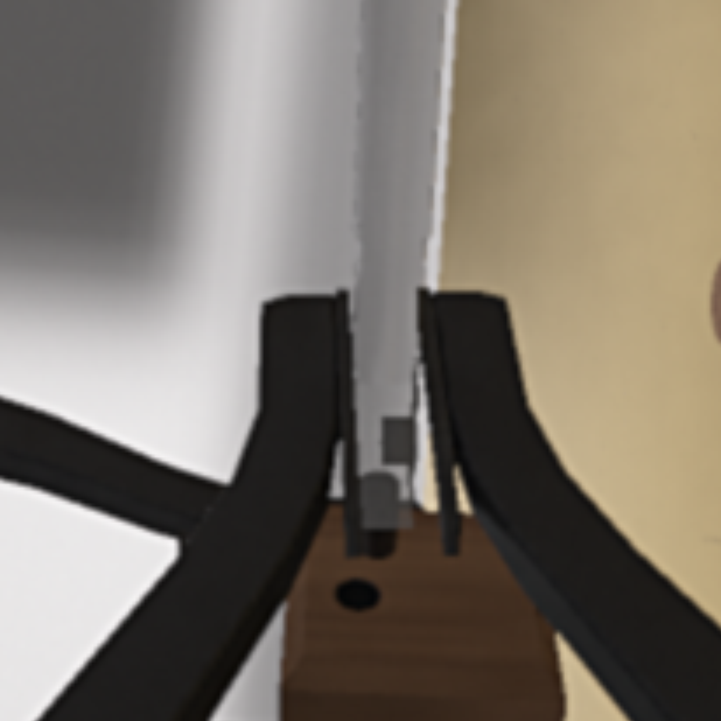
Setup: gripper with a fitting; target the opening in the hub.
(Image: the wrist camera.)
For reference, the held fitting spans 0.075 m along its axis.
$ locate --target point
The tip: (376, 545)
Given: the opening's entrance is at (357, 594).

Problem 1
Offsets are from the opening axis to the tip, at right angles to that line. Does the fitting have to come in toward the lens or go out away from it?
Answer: out
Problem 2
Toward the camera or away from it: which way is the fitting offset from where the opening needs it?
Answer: Toward
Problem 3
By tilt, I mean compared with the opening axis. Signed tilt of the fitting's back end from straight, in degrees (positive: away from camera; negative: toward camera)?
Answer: -5.0°
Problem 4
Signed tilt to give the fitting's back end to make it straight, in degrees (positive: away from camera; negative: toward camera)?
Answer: +5.0°
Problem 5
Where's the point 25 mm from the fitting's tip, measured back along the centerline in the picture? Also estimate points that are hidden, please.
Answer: (385, 360)
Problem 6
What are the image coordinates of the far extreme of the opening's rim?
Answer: (358, 578)
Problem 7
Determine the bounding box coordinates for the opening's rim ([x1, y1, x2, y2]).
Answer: [334, 578, 380, 610]
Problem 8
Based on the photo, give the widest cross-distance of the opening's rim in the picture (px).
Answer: 46
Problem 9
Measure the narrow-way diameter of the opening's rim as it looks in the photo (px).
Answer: 32
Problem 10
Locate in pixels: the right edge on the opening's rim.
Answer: (380, 596)
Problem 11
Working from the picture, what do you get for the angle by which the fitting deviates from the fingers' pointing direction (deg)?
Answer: 92.6
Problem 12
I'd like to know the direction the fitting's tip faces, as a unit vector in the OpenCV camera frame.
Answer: [-0.02, 0.91, 0.41]
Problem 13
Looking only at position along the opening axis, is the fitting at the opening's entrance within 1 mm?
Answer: no
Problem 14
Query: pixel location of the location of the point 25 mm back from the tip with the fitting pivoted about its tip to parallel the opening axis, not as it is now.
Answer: (386, 348)
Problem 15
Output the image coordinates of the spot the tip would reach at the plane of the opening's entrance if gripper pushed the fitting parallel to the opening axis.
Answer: (373, 614)
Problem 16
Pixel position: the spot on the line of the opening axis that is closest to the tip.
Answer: (360, 526)
